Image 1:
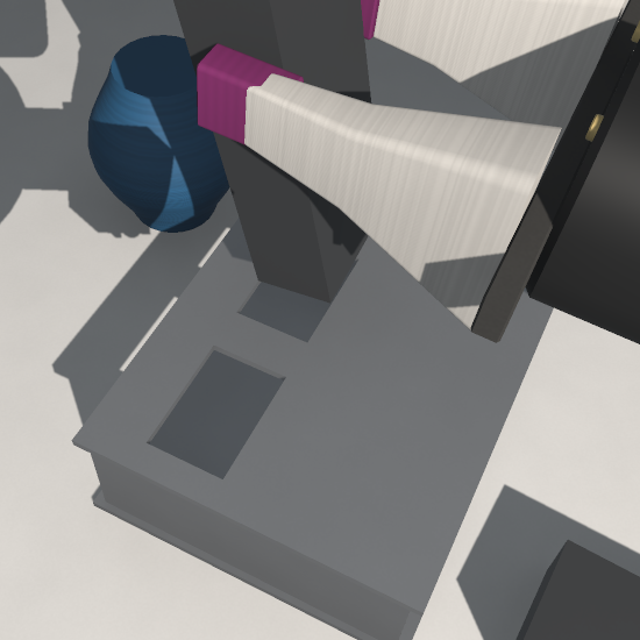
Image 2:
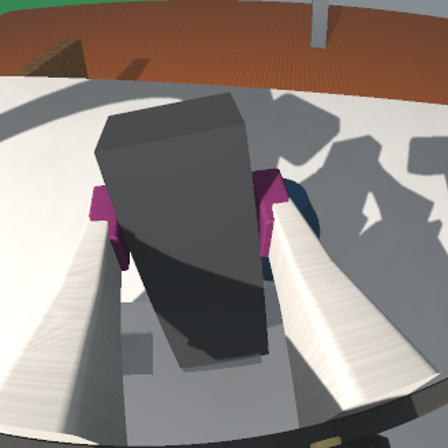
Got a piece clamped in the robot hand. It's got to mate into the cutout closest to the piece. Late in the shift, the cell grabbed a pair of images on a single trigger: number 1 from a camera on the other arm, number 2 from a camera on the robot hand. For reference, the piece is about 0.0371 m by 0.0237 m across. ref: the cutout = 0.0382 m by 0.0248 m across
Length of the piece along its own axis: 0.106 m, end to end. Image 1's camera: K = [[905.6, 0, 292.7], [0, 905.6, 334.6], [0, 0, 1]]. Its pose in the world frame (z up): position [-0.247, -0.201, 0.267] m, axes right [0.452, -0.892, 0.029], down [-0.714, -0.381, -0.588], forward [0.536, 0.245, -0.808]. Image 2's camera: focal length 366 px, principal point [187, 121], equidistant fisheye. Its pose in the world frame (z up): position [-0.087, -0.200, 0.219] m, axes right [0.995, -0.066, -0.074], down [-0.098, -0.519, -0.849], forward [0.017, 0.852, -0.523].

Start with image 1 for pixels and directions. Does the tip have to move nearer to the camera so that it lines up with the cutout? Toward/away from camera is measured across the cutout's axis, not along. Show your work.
Image 1: tip at [321, 244], cutout at [299, 285]
Image 2: tip at [221, 340], cutout at [220, 346]
Let g be the gap along the axis, d the offset away from image 1's camera, and s the offset to the right in image 1
s ≈ 6.0 mm
In image 1 it looks 12.3 mm out along the axis: 0.63 g + 0.77 d - 0.01 s = 12.3
In image 2 it looks 0.7 mm across the axis (right is positive): 0.87 d + 0.49 s = 0.7
Solving: g = 22.8 mm, d = -2.6 mm
Final answer: no

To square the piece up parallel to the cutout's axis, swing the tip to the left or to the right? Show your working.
Tip at [321, 244]
50 mm back along its center line: [296, 118]
If it were straight, that would be at [332, 113]
The difference has a component of 35.5 px to the left
At about 3.95 px/mm, that's 35.5 / 3.95 = 9.0 mm
Its top leans asin(9.0 / 50) = 10° that way, so its tip points to the right
Final answer: left

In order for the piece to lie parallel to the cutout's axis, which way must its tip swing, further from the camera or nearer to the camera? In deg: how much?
nearer, 2°
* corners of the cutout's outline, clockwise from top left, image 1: [291, 232], [359, 259], [307, 342], [236, 312]
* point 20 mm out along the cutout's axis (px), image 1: [301, 243]
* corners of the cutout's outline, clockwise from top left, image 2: [180, 329], [254, 320], [262, 362], [182, 372]
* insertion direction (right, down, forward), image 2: [0.07, 0.85, 0.52]
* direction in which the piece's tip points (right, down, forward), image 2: [0.19, 0.90, 0.39]
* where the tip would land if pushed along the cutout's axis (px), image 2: [221, 358]
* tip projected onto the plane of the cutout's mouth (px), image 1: [317, 292]

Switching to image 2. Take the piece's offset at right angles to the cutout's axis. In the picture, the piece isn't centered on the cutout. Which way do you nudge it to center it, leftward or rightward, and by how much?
Leftward, 0.7 mm
